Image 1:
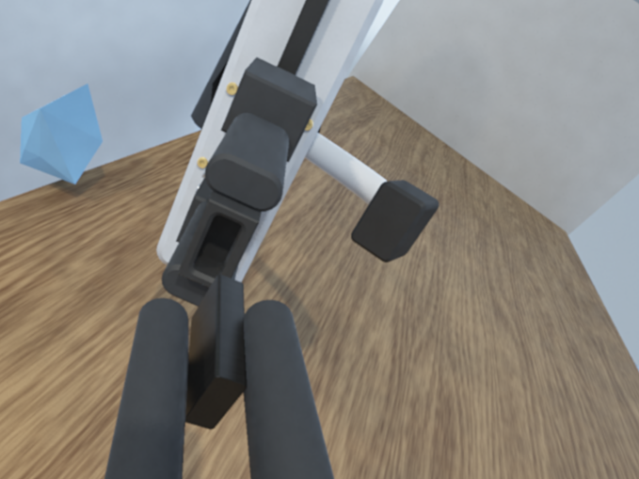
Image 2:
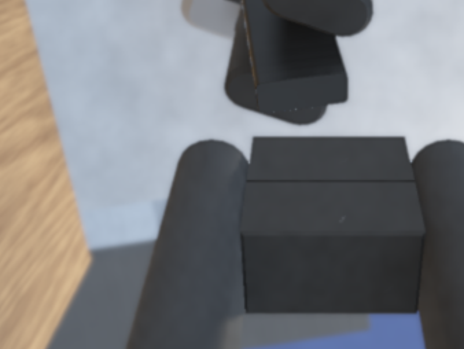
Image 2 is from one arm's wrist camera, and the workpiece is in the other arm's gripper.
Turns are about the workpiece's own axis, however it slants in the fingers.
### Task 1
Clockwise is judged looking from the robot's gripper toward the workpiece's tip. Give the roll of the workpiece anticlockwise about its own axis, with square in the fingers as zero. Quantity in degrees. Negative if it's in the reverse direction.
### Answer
-23
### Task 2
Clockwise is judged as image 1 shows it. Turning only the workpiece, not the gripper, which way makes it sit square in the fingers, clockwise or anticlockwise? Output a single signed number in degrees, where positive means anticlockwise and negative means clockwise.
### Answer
23
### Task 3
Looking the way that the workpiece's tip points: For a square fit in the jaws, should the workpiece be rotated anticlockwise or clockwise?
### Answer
Anticlockwise
